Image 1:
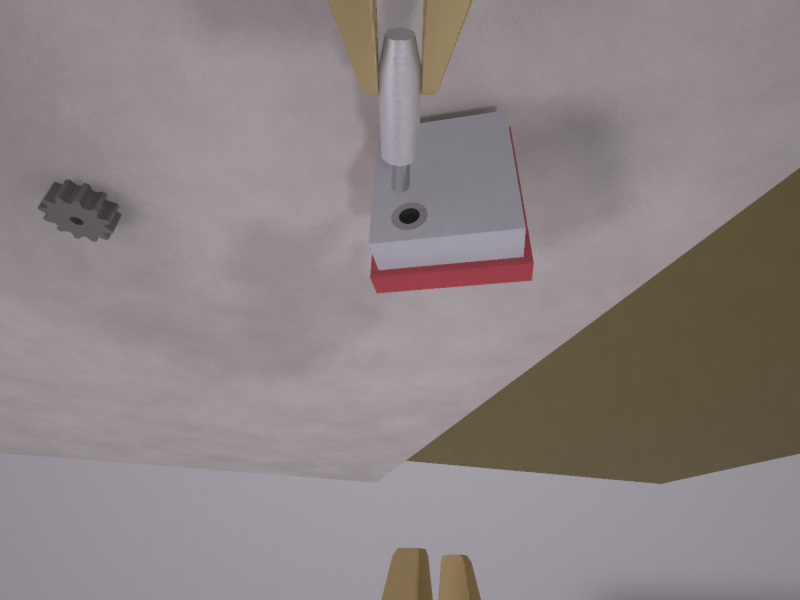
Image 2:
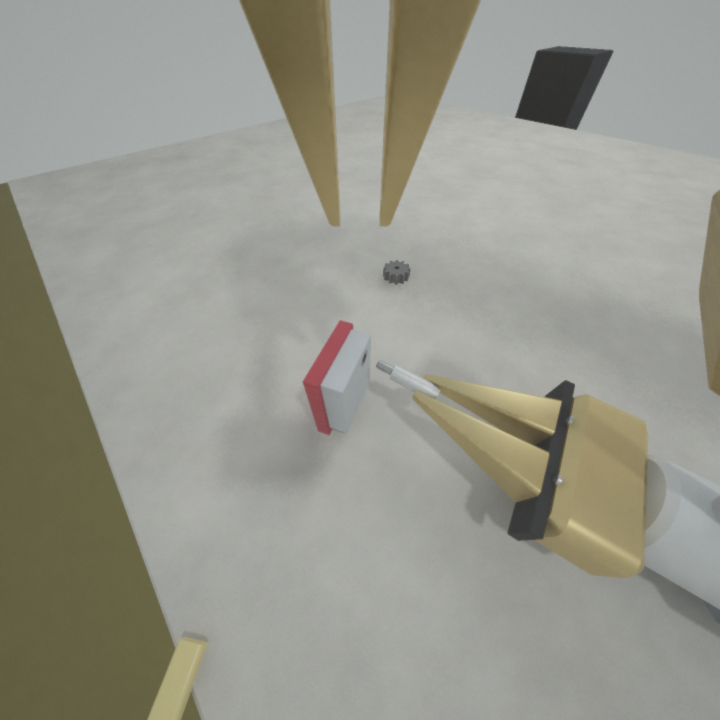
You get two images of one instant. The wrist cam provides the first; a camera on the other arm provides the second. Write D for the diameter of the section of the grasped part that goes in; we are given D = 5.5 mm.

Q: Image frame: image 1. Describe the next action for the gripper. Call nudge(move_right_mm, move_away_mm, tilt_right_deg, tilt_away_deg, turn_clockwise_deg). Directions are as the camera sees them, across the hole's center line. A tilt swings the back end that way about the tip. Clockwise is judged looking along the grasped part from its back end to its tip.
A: nudge(0.7, -3.4, -11, -3, 0)
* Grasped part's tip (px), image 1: (400, 188)
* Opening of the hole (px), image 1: (409, 216)
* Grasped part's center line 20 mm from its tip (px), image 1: (400, 122)
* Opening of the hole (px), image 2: (364, 358)
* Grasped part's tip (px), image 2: (377, 363)
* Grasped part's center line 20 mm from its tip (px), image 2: (406, 379)
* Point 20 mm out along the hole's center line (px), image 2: (395, 367)
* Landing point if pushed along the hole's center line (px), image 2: (365, 359)
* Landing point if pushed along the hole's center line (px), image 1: (405, 208)
